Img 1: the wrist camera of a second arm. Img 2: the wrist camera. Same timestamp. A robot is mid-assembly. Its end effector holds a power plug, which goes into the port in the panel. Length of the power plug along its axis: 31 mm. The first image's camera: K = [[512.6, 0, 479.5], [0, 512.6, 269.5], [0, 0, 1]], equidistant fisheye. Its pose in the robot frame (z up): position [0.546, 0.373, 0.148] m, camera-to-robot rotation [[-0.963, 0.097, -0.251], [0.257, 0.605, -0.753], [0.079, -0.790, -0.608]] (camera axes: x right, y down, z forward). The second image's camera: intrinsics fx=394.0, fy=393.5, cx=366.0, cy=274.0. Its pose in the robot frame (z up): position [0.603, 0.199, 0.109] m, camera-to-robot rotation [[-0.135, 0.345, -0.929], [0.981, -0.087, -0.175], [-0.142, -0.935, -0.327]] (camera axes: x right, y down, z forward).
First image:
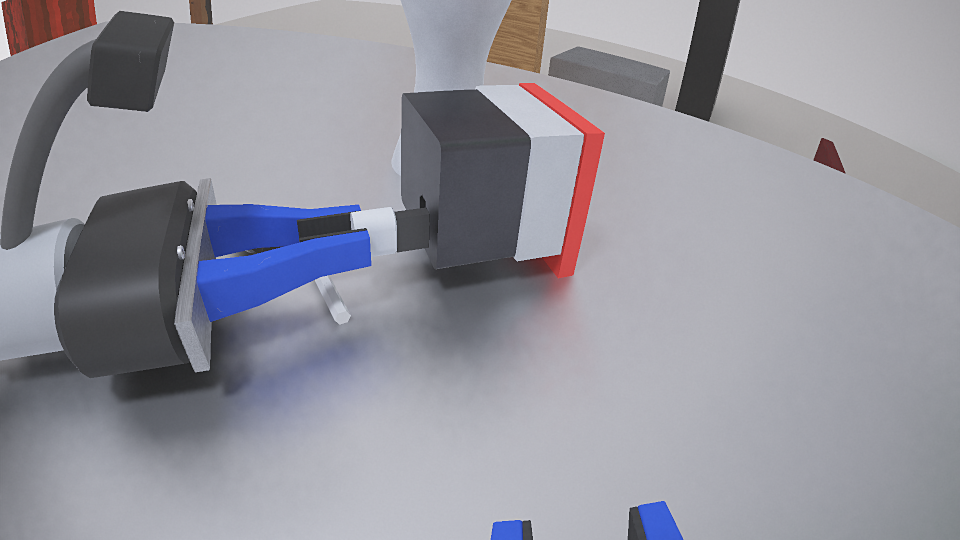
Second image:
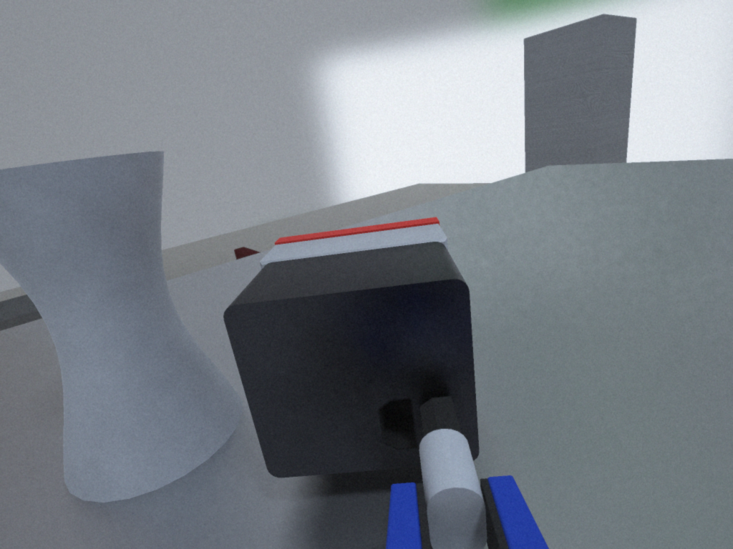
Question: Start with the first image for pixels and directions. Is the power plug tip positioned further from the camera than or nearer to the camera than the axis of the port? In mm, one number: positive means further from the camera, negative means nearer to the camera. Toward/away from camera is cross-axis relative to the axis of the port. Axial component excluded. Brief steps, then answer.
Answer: The first image: tip at (426, 225), port at (422, 213)
The second image: tip at (437, 421), port at (397, 425)
Let g be the gap along the axis, d the offset away from the first image's camera, and s the offset downward in the first image
s ≈ 5.4 mm
In the first image it looks -1.1 mm out along the axis: 0.97 g + 0.23 d = -1.1
In the second image it looks 11.2 mm across the axis (right is positive): -0.79 d + 0.61 s = 11.2
Solving: g = 1.2 mm, d = -10.0 mm
So: -10.0
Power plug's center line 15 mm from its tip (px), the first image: (391, 230)
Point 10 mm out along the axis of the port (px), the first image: (400, 216)
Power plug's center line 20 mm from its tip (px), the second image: (448, 480)
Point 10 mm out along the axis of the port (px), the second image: (399, 451)
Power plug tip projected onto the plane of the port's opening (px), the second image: (436, 418)
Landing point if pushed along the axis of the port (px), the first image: (429, 225)
